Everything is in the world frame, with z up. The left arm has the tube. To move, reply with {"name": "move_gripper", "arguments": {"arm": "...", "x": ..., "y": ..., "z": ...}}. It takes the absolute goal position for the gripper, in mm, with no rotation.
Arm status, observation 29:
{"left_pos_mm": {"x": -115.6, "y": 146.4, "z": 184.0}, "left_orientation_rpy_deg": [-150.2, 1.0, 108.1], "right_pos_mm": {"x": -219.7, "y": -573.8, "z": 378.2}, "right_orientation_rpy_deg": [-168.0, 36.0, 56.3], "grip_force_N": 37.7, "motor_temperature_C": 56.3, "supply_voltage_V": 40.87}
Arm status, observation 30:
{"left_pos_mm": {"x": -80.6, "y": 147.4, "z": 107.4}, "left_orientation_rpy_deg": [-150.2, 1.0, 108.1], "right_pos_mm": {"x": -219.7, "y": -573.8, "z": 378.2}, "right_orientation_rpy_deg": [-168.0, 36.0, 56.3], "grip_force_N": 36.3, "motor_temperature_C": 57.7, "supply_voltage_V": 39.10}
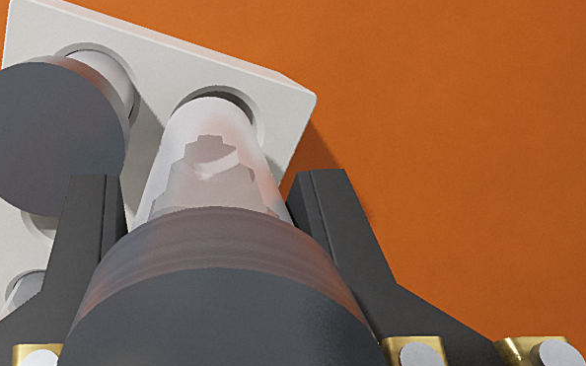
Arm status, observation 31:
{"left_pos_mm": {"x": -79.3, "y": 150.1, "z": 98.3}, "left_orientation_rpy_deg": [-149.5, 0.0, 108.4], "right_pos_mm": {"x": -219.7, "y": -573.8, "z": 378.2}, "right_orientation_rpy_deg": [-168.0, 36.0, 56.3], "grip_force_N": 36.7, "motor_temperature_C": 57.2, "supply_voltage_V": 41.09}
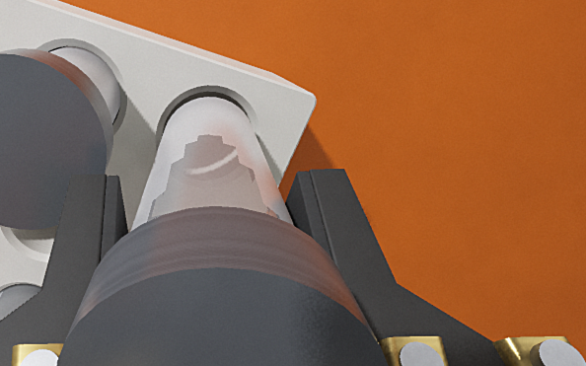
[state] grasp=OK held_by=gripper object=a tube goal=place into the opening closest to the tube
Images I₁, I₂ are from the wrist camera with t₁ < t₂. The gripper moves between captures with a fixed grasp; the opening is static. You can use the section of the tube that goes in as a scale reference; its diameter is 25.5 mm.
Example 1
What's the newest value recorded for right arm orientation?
[-168.0, 36.0, 56.3]
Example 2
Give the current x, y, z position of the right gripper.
{"x": -219.7, "y": -573.8, "z": 378.2}
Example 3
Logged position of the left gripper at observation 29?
{"x": -115.6, "y": 146.4, "z": 184.0}
